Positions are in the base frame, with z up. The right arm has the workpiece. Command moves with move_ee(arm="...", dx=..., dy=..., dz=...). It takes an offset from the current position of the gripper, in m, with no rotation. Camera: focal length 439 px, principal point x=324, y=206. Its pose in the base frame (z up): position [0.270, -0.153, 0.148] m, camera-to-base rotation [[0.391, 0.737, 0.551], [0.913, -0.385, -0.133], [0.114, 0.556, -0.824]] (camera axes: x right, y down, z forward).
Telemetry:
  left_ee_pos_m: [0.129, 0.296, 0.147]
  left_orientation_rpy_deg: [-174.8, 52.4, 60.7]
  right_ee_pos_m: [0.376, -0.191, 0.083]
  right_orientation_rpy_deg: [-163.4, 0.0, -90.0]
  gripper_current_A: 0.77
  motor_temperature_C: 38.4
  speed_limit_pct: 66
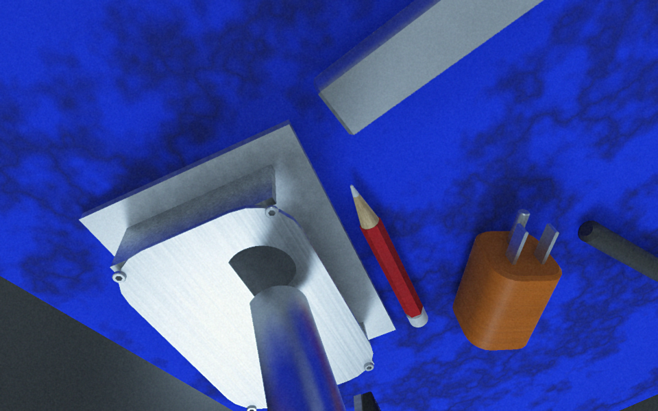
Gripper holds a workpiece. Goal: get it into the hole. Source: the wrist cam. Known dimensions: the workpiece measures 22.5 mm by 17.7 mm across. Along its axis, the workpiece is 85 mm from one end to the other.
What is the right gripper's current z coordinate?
0.083
